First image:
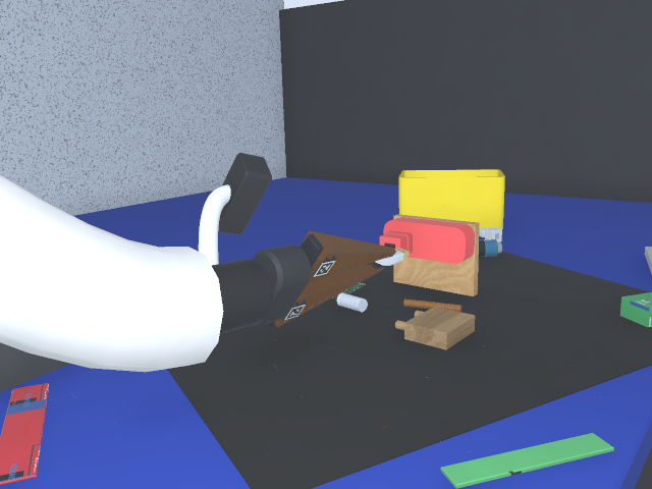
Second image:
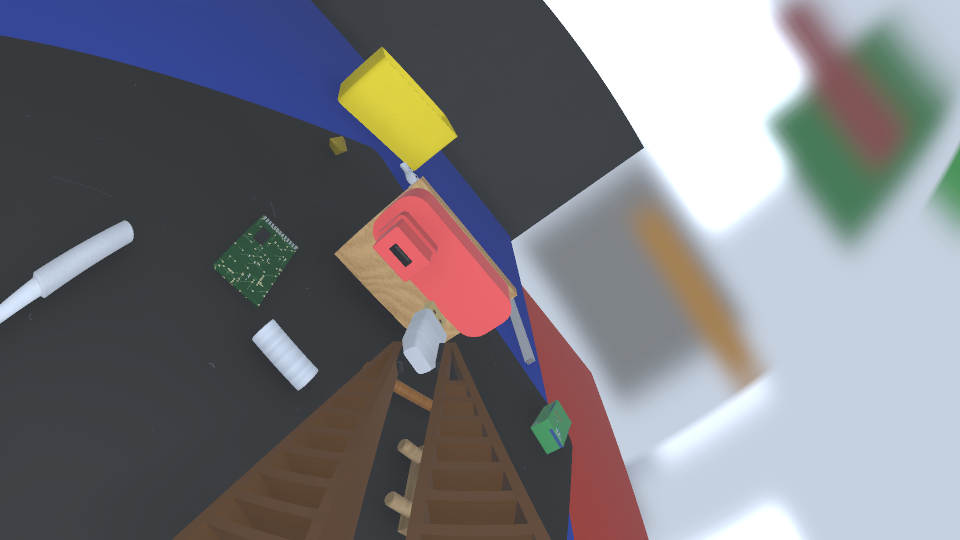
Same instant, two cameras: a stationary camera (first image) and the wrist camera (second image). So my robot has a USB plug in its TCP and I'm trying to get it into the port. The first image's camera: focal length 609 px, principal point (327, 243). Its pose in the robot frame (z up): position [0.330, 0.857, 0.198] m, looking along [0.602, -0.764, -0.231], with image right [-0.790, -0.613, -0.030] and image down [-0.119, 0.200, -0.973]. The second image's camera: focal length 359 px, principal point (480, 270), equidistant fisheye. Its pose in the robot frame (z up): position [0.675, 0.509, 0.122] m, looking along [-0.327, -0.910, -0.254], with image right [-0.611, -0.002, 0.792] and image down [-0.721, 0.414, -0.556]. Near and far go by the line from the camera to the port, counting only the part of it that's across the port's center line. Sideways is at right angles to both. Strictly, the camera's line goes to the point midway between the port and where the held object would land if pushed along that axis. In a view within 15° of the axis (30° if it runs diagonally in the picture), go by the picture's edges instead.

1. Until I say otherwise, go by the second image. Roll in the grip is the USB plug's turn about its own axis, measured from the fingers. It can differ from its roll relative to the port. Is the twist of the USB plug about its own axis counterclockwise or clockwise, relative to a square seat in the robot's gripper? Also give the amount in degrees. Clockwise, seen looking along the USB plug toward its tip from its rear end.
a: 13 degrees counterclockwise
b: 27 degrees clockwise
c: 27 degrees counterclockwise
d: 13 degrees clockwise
c
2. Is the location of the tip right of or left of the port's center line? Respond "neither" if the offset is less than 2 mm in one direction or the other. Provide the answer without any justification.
right
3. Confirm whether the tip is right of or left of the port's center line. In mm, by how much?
24 mm right
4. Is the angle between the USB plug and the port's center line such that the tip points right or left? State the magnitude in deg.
5 degrees right
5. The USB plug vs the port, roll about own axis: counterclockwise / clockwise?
clockwise
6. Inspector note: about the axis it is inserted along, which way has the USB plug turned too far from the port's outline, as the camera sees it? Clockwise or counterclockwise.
clockwise
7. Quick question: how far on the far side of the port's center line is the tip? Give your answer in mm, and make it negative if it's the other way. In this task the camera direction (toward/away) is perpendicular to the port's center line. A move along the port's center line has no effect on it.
13
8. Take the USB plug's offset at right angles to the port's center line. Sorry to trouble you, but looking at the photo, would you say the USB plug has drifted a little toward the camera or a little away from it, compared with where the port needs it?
away
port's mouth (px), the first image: (389, 245)
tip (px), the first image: (404, 251)
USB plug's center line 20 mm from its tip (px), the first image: (391, 256)
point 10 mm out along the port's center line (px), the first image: (384, 247)
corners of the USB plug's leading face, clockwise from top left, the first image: (399, 247), (409, 251), (408, 255), (398, 251)
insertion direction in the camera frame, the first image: [0.61, -0.20, 0.76]
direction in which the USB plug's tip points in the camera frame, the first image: [0.67, -0.21, 0.71]
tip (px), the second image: (435, 312)
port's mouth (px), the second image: (400, 255)
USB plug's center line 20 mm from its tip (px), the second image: (426, 335)
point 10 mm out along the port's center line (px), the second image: (396, 263)
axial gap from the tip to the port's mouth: 18 mm
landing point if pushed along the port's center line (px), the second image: (439, 293)
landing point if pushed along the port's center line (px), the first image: (413, 247)
